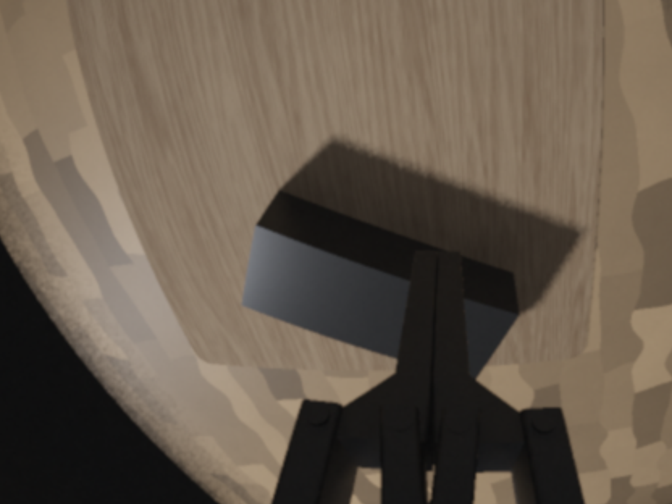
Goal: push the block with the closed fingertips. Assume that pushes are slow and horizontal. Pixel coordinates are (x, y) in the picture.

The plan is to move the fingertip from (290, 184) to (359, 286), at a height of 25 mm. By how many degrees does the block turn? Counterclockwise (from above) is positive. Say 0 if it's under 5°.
21
